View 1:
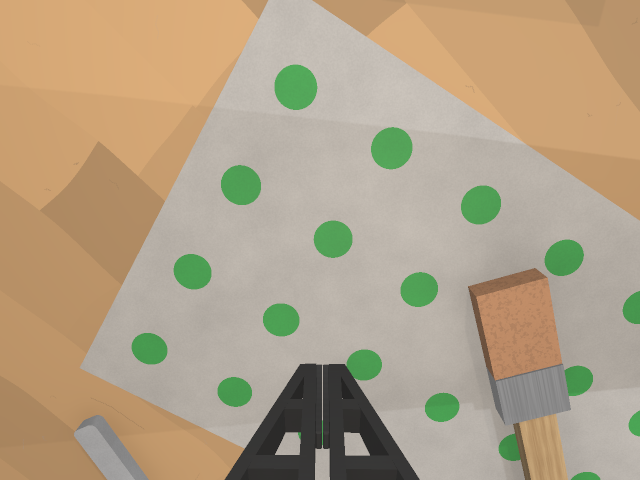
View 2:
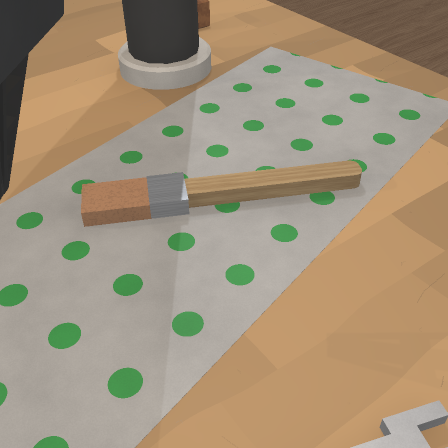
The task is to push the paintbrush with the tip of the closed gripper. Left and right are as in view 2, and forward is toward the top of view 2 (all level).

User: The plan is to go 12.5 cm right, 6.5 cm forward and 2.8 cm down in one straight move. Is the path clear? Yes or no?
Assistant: Yes
